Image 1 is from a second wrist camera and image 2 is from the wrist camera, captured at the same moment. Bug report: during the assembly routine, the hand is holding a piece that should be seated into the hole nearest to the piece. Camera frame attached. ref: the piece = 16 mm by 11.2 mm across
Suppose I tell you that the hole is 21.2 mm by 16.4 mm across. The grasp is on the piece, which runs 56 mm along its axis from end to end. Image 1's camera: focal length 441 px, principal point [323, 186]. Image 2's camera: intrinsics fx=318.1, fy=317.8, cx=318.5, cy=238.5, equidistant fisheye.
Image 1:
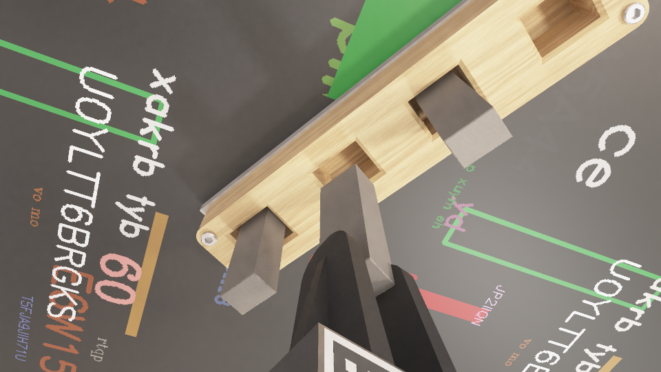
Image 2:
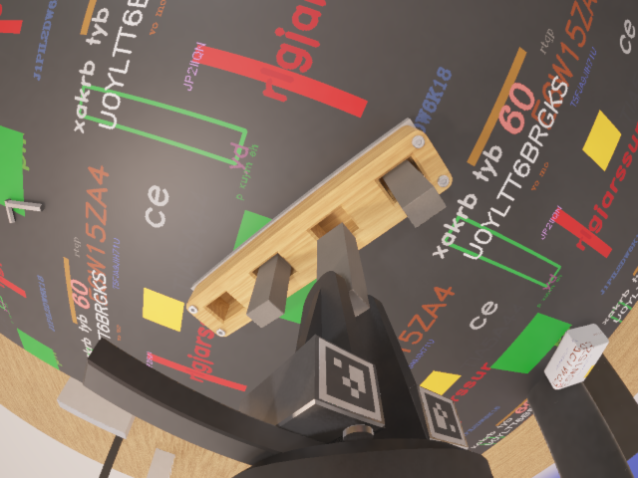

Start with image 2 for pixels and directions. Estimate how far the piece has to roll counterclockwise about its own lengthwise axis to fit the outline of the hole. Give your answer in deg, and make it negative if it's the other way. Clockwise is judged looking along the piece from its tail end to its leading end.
0
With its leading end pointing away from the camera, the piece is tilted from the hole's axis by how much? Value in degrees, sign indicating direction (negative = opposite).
0
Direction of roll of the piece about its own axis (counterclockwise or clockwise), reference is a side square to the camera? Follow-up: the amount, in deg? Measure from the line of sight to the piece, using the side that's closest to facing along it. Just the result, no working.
Counterclockwise, 32°
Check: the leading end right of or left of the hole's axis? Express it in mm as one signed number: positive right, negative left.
0.3
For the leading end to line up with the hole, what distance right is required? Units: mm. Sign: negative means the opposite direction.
-0.3
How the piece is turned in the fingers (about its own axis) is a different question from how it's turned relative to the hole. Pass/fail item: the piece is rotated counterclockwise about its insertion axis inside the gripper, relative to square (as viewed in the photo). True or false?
False
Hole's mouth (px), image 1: [346, 173]
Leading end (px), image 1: [347, 186]
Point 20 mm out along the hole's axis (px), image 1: [349, 198]
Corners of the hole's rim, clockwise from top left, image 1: [311, 174], [355, 142], [381, 172], [338, 203]
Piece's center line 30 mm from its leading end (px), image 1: [351, 231]
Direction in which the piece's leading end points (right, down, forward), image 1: [0.00, -0.46, 0.89]
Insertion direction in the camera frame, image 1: [0.00, -0.45, 0.89]
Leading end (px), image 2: [336, 238]
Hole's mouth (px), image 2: [334, 229]
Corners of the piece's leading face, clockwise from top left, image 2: [317, 240], [342, 221], [355, 237], [330, 254]
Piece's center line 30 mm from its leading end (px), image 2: [339, 271]
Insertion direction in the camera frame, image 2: [0.00, -0.47, 0.89]
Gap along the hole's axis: 10.6 mm
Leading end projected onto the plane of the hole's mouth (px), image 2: [335, 229]
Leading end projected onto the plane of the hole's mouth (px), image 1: [345, 174]
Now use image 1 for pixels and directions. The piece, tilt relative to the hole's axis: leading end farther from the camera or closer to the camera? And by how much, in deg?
0°
